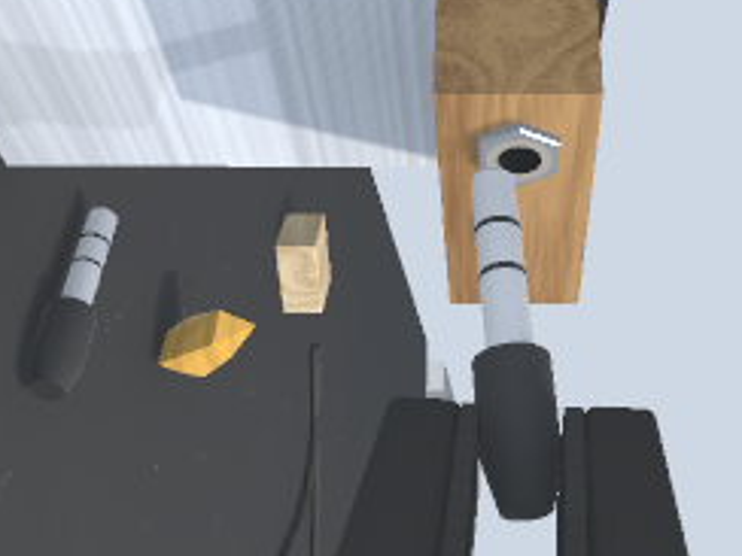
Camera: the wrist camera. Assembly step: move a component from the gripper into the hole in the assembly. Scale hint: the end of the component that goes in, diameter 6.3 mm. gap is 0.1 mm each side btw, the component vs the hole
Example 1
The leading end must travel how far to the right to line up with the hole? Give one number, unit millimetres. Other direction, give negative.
+4.0
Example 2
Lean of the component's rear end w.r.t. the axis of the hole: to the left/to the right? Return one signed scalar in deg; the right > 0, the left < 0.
+5
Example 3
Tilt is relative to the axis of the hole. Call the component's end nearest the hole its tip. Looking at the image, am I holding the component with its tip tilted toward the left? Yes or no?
Yes
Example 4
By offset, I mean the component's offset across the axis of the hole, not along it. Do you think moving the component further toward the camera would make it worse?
Yes
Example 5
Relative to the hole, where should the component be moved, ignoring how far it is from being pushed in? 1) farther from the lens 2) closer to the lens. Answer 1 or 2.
1
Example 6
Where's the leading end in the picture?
(492, 176)
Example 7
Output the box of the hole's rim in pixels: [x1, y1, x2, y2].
[497, 146, 541, 173]
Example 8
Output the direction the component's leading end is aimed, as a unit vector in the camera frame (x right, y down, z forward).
[-0.11, -0.88, 0.47]
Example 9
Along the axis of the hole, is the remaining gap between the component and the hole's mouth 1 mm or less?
no
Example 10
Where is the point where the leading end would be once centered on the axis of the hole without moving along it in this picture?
(519, 189)
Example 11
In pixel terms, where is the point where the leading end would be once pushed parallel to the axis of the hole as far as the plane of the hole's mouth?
(492, 147)
